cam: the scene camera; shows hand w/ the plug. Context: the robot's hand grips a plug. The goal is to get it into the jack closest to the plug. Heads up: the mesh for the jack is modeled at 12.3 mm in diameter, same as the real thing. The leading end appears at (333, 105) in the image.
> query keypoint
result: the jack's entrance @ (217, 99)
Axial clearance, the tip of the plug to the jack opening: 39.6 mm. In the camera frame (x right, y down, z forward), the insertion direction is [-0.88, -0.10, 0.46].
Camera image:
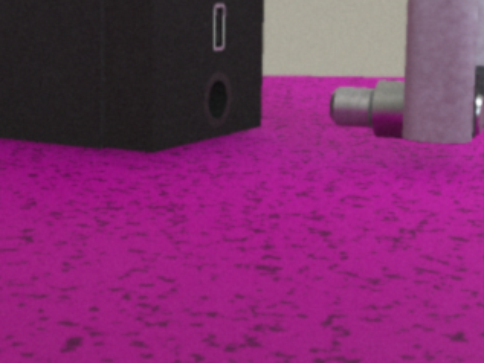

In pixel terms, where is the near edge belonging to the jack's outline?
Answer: (208, 98)

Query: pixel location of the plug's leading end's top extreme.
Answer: (334, 92)

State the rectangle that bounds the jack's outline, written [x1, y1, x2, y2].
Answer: [208, 80, 227, 118]

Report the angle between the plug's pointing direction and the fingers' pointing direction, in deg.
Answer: 90°

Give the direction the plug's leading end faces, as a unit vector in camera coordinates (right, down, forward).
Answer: [-0.94, -0.08, 0.33]

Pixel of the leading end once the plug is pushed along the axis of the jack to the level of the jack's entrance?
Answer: (217, 96)

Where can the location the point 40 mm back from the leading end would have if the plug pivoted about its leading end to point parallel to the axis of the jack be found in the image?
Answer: (461, 116)

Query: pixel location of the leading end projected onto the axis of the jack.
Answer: (332, 108)

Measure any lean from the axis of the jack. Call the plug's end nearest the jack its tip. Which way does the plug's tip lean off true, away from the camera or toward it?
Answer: Toward

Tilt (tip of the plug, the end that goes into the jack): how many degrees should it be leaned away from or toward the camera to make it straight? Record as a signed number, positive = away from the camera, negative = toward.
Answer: 8°
